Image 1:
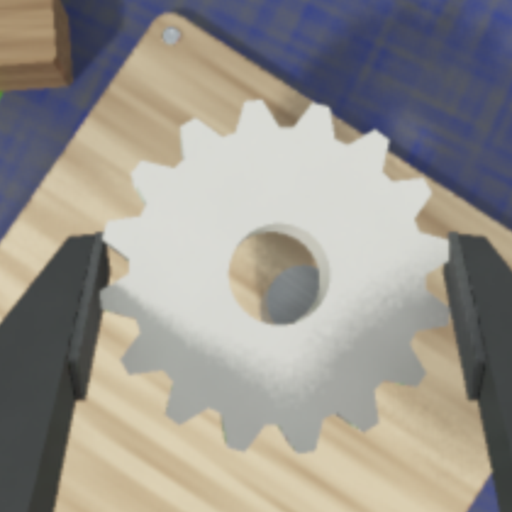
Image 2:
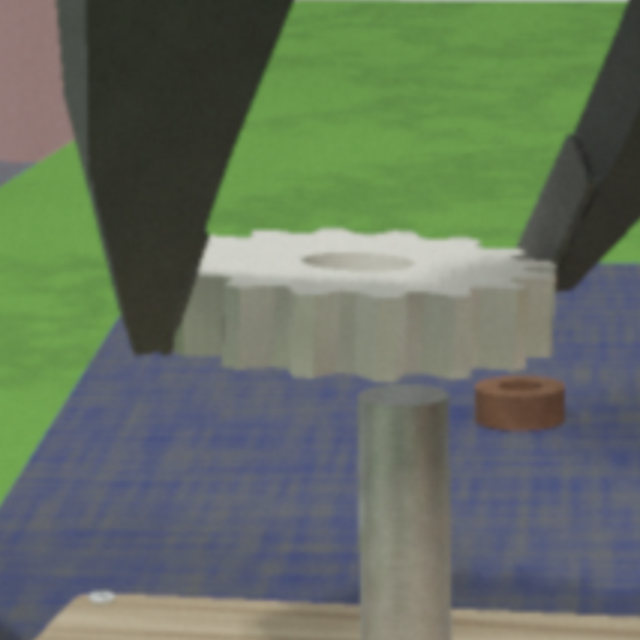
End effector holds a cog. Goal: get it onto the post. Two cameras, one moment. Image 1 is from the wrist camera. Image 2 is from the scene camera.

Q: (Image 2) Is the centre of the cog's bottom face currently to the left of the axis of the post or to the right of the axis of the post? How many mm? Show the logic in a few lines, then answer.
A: Leading end at (354, 340), post at (403, 395)
Gap along the axis ≈ 7.7 mm
Pushed straight on, it lands at (355, 394)
Its miss has a component of 47.5 px left
Scale that way ≈ 7.1 px/mm
Offset = 47.5 / 7.1 = 6.7 mm
=> Left, 6.7 mm

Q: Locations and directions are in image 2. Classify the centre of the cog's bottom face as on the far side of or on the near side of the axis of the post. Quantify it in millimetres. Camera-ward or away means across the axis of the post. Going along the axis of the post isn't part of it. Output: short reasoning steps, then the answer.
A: Leading end at (354, 340), post at (403, 395)
Gap along the axis ≈ 7.7 mm
Pushed straight on, it lands at (355, 394)
Its miss has a component of 1.6 px to the far side
Scale that way ≈ 1.66 px/mm
Offset = 1.6 / 1.66 = 1.0 mm
=> Far side, 1.0 mm

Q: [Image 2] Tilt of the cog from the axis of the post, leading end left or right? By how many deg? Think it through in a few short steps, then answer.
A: Leading end at (354, 340)
10 mm back along its center line: (357, 270)
If it were straight, that would be at (353, 270)
The difference has a component of 3.4 px right
At about 7.14 px/mm, that's 3.4 / 7.14 = 0.5 mm
Its back end leans asin(0.5 / 10) = 3° that way, so its leading end points left
=> Left, 3°

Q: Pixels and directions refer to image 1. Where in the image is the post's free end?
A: (303, 301)

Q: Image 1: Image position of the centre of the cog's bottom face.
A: (272, 279)

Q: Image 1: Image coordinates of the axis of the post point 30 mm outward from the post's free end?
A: (319, 293)

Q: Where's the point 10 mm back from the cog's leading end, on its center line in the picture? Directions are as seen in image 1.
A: (278, 274)

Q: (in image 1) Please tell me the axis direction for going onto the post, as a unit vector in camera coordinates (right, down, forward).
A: [-0.05, 0.09, 0.99]

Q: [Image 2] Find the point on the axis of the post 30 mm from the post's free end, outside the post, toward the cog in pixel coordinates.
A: (400, 185)

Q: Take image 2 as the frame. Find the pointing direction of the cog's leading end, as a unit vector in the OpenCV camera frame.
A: [-0.03, 0.99, 0.15]

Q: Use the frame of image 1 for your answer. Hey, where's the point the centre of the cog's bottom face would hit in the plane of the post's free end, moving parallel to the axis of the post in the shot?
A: (270, 282)

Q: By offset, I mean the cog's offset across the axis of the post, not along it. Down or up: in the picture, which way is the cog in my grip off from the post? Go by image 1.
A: up

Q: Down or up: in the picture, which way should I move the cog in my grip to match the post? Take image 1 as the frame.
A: down
